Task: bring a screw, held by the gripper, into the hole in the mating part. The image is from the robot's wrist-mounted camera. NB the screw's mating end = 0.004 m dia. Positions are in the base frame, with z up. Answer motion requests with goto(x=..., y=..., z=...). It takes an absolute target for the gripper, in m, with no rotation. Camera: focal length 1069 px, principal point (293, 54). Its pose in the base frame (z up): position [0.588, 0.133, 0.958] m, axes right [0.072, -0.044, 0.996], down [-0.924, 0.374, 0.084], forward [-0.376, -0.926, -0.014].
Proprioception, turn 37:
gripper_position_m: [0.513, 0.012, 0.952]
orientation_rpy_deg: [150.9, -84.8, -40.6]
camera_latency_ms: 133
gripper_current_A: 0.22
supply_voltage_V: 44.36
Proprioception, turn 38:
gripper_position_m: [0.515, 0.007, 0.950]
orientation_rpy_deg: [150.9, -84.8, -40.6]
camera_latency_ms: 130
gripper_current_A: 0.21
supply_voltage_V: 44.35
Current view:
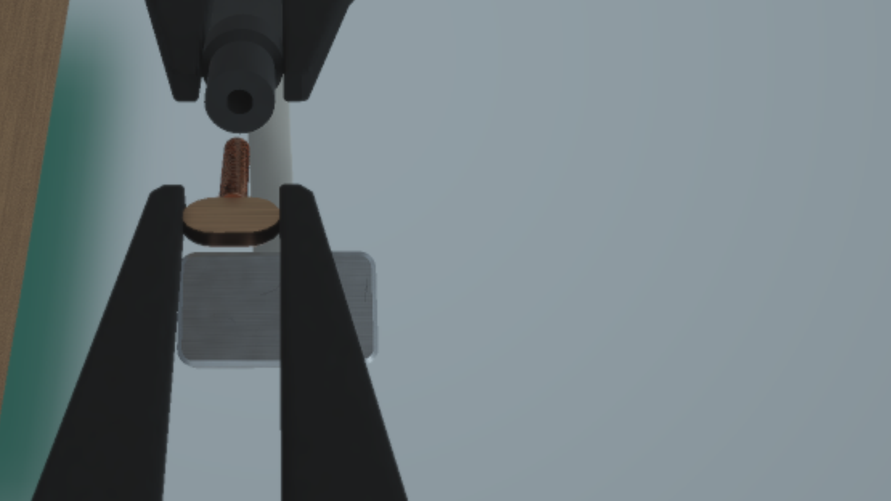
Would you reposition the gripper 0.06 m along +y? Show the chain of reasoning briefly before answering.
Now at [0.515, 0.007, 0.950]
Move by [0.000, 0.060, 0.000]
x: 0.515 + 0.000 = 0.515
y: 0.007 + 0.060 = 0.067
z: 0.950 + 0.000 = 0.950
So: goto(x=0.515, y=0.067, z=0.950)
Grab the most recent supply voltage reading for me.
44.35 V
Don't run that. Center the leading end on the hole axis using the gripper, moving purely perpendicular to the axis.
goto(x=0.515, y=0.007, z=0.950)
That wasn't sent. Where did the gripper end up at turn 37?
[0.513, 0.012, 0.952]
